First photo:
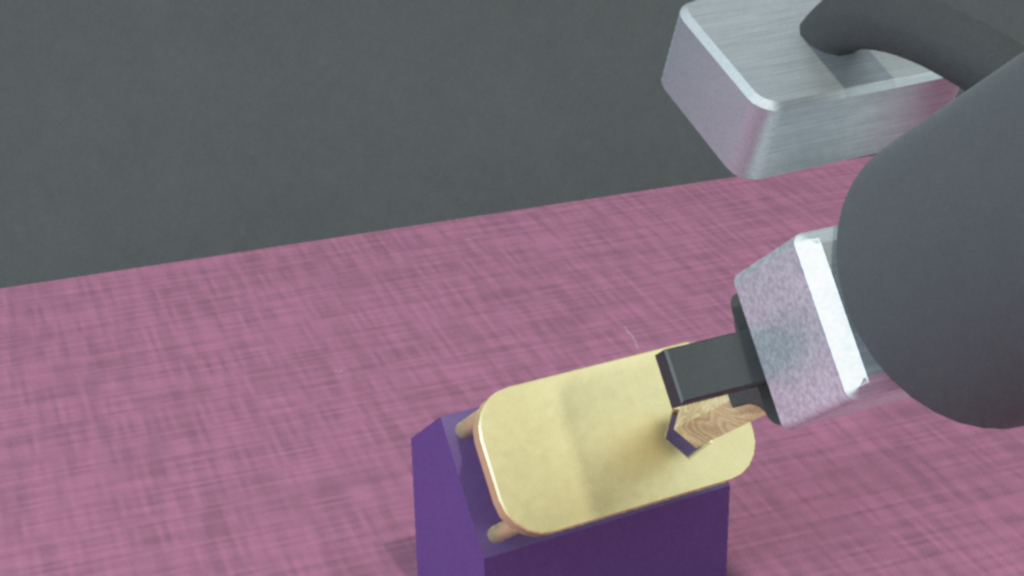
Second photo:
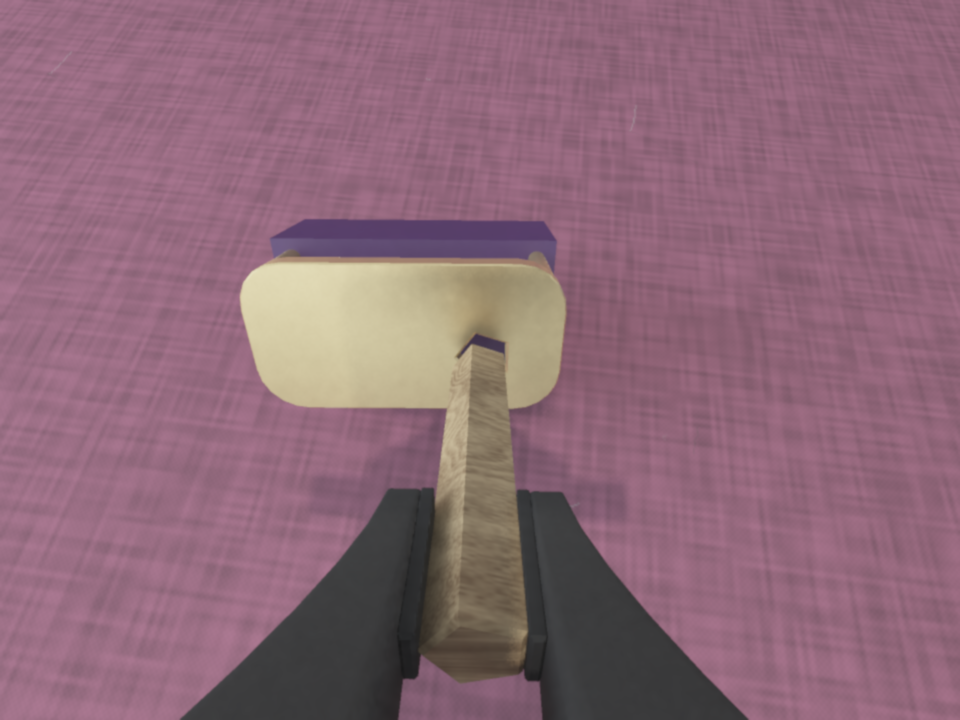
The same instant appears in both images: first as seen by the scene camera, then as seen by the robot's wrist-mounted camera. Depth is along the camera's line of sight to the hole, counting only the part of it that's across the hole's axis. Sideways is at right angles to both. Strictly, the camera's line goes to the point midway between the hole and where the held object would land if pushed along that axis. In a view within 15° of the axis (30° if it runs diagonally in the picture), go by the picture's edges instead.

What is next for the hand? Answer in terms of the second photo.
Shift the held object 1.0 mm to the right and 1.1 mm away from the viewer. Then slide it straight in.
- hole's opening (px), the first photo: [688, 432]
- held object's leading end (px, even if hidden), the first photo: [694, 424]
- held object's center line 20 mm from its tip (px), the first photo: [725, 408]
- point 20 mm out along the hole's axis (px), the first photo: [719, 416]
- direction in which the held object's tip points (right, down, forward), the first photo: [-0.33, 0.29, 0.90]
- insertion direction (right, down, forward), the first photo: [-0.34, 0.29, 0.89]
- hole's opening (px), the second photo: [483, 358]
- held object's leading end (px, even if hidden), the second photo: [480, 366]
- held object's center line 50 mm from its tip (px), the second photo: [478, 523]
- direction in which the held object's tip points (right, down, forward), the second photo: [0.01, -0.48, 0.88]
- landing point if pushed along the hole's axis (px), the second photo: [480, 354]
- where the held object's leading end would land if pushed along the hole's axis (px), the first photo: [684, 429]
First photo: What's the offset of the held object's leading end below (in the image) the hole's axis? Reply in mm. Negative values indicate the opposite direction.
-1.3
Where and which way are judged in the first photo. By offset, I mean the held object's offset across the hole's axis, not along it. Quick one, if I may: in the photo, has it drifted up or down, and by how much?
Up, 1.3 mm
